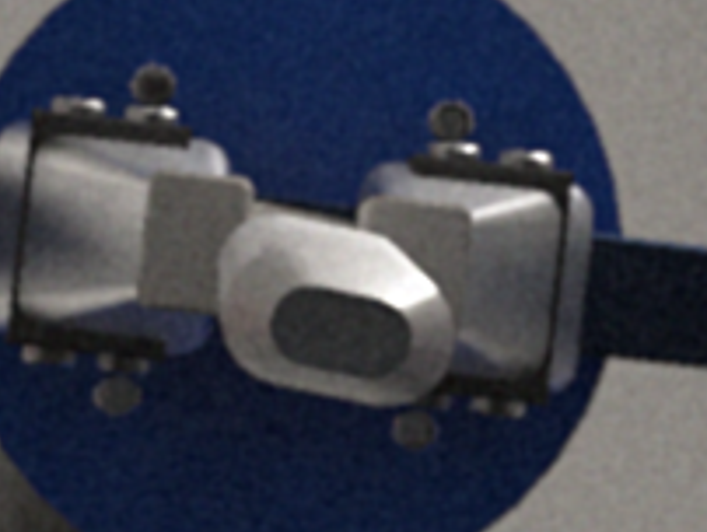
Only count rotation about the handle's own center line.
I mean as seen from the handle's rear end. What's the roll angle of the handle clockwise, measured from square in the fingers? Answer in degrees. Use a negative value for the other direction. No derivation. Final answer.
-5
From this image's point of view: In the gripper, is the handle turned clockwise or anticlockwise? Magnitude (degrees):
5° clockwise
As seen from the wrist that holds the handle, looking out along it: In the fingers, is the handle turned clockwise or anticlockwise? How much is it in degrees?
5° anticlockwise
